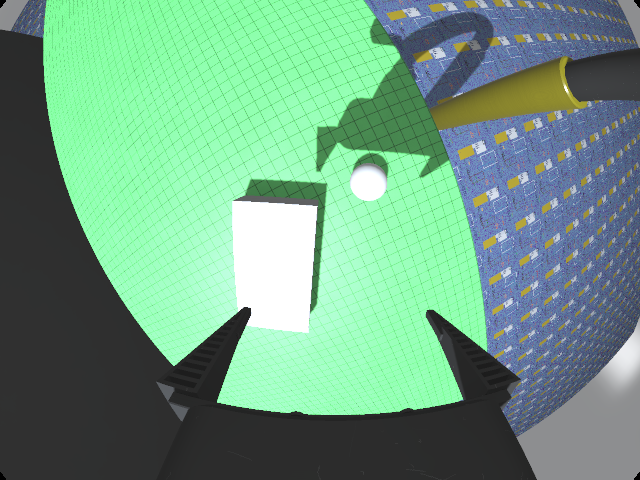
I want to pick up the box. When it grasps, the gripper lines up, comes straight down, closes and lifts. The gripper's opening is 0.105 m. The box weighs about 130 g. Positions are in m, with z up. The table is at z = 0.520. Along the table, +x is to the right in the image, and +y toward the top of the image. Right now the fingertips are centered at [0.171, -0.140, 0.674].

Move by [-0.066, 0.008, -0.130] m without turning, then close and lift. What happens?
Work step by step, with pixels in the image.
Open fingertips: [227, 233] and [321, 235]
Their height above the table: 0.024 m
Way in: clear.
The fingers overlap it by 0.015 m from their tips.
Width at the pads: 0.085 m
Once gripped, the pads press on it head-on.
Weight: about 130 g
Center of mass: [275, 266], 0.039 m horizontally from the middle of where it's gripped
The pads can hold that.
Answer: It's held firmly, and lifts cleanly.
